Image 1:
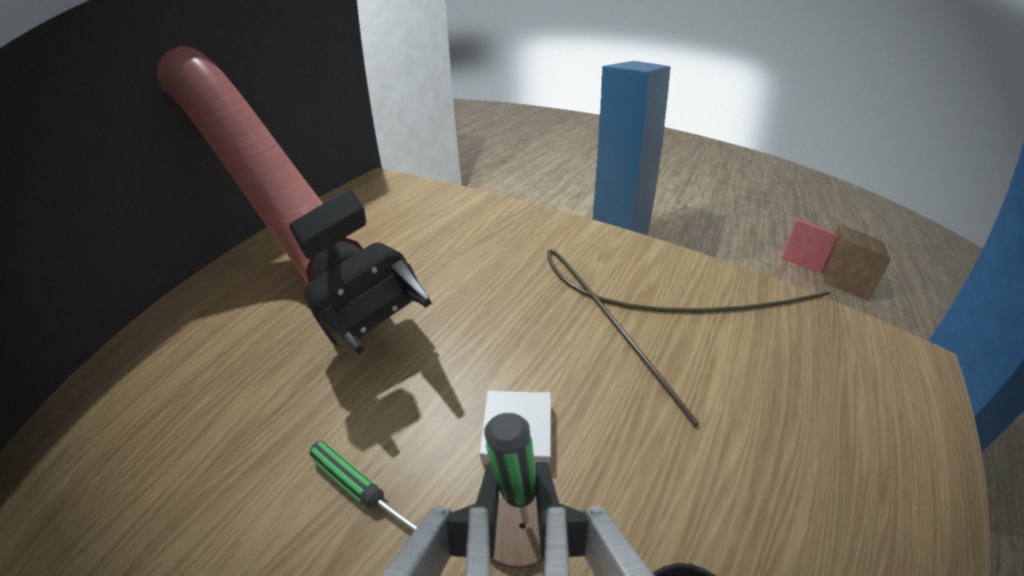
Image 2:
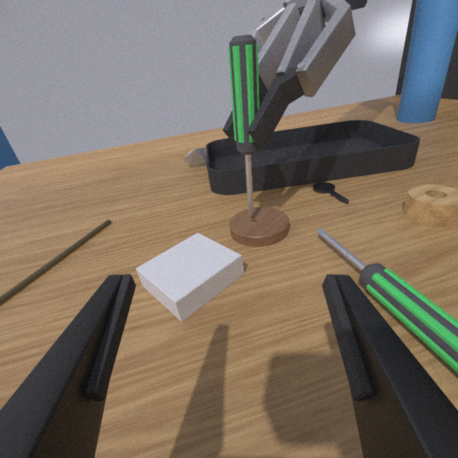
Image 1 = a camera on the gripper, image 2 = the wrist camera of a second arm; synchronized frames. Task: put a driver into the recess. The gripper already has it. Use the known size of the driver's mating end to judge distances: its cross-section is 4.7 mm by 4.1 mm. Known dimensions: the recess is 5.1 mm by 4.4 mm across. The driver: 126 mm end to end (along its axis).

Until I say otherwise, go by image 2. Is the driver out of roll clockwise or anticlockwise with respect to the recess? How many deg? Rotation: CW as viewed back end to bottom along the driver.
Unclear from this view: probably between 15 deg clockwise and 19 deg anticlockwise. I'd look again from closer, or from another side.

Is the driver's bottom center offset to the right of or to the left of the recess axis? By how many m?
left, 0.0024 m

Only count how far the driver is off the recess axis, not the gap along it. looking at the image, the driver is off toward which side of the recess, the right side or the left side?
the left side

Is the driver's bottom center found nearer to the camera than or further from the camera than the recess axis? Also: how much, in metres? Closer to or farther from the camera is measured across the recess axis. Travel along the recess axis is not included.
further, 0.0004 m

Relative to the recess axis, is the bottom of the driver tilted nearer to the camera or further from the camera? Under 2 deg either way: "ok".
ok

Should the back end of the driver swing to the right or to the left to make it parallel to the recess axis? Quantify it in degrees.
left, 2 deg
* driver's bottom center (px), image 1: (525, 520)
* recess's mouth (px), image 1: (522, 525)
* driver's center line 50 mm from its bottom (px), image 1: (520, 496)
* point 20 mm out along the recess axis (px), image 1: (522, 517)
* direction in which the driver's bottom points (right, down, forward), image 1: [0.07, 0.78, 0.62]
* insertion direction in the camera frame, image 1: [0.03, 0.78, 0.62]
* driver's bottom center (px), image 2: (250, 213)
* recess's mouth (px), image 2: (254, 220)
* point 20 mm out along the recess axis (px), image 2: (252, 200)
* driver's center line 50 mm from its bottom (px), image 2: (248, 156)
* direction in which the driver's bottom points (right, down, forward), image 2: [0.09, 0.83, 0.55]
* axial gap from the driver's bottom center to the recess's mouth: 0.0072 m
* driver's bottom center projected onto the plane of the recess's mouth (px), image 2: (251, 220)
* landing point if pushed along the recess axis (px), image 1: (525, 523)
